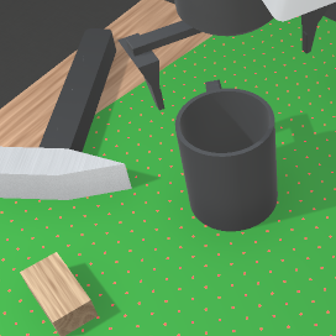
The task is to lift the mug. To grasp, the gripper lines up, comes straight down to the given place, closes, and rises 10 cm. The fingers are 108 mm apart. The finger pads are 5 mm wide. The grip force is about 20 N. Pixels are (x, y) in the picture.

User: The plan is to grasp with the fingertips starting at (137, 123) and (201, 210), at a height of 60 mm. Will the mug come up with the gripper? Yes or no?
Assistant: No
